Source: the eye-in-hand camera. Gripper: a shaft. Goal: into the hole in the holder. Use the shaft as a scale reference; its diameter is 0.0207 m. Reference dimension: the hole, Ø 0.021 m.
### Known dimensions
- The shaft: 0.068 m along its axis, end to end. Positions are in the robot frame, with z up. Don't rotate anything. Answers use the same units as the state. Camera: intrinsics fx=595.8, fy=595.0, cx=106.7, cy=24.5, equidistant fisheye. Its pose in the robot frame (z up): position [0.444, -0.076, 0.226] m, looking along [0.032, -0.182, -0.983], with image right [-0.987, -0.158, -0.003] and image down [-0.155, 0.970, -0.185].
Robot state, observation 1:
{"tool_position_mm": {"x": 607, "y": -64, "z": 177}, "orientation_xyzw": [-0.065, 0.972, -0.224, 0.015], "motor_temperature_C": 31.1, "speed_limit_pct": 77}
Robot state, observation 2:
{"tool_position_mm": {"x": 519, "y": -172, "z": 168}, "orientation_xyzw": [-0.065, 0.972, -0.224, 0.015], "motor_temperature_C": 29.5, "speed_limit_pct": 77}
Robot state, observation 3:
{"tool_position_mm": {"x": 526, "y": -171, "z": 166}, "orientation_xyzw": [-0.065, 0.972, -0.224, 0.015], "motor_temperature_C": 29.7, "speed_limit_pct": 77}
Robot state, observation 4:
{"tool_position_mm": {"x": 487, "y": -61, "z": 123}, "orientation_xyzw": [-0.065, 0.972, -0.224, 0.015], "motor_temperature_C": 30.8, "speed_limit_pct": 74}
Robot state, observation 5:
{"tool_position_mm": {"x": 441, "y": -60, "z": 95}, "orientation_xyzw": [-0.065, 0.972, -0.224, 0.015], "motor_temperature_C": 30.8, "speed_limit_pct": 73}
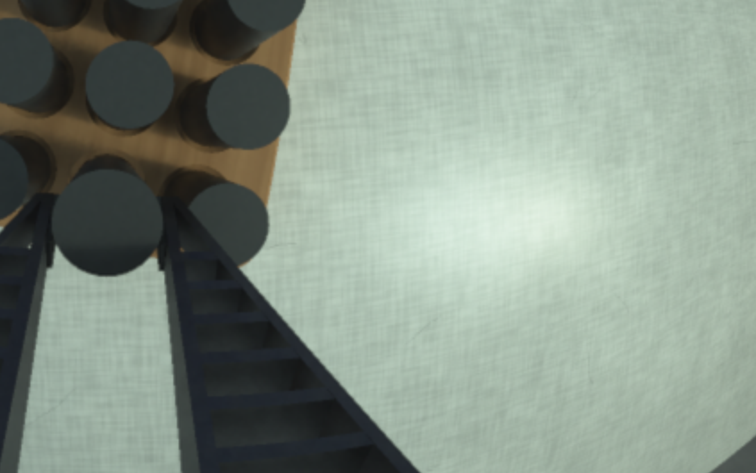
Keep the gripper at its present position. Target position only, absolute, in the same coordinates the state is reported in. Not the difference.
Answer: {"x": 441, "y": -60, "z": 95}

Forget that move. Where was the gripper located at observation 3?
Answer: {"x": 526, "y": -171, "z": 166}

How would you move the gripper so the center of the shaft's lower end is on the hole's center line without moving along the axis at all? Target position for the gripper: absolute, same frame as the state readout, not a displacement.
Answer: {"x": 441, "y": -60, "z": 95}
